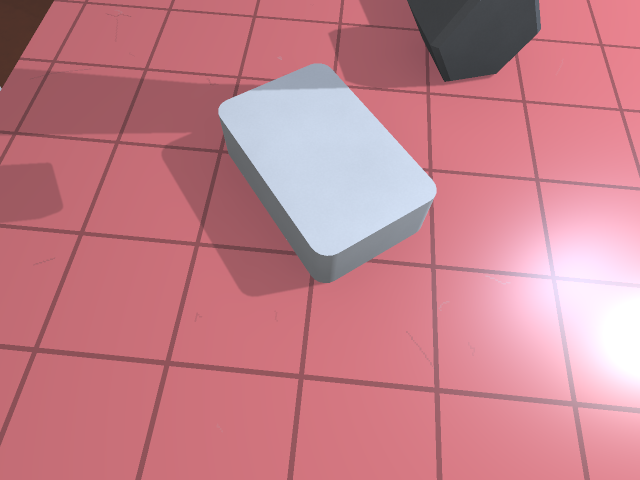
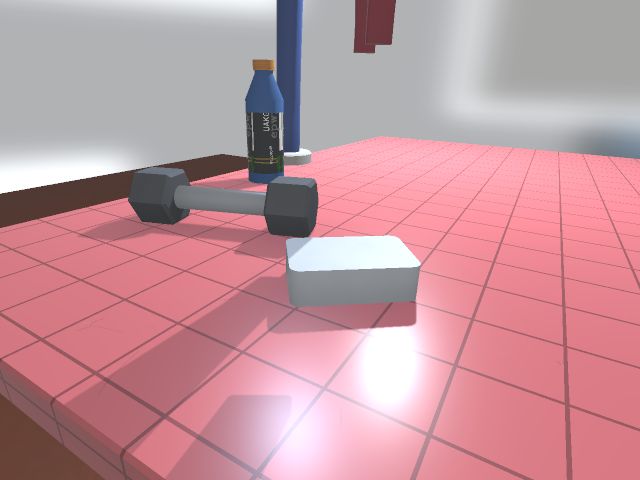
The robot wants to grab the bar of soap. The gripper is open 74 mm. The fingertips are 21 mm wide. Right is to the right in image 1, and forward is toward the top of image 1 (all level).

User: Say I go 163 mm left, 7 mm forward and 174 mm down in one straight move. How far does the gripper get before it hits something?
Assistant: About 196 mm
